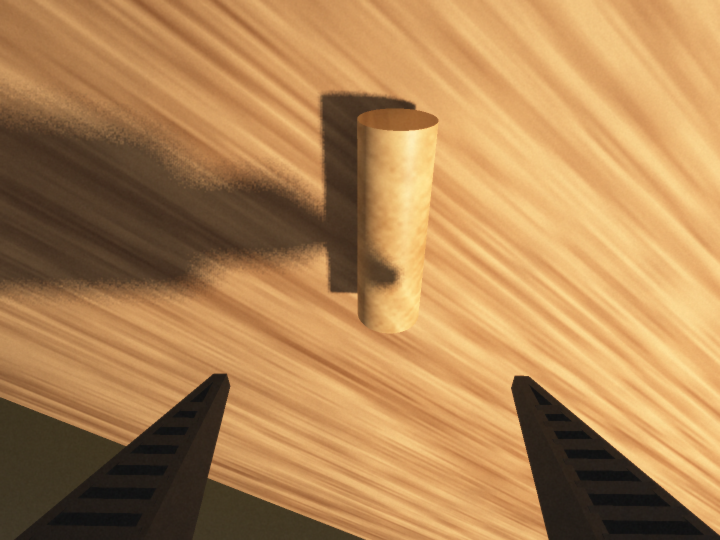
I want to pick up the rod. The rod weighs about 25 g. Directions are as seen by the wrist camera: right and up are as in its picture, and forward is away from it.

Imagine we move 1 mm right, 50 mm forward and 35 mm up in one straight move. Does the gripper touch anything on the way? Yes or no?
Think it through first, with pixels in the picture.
Path of the gripper's tip: (369, 381) to (369, 262)
Height above the table: 71 mm to 9 mm
Nothing is in the way.
Answer: No

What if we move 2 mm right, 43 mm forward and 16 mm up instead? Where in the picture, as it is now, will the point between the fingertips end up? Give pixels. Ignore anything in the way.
(372, 309)

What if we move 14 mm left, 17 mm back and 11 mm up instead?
(313, 354)

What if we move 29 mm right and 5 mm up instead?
(470, 364)

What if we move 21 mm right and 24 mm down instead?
(443, 465)

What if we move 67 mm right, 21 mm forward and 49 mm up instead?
(570, 217)

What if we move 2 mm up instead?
(369, 374)
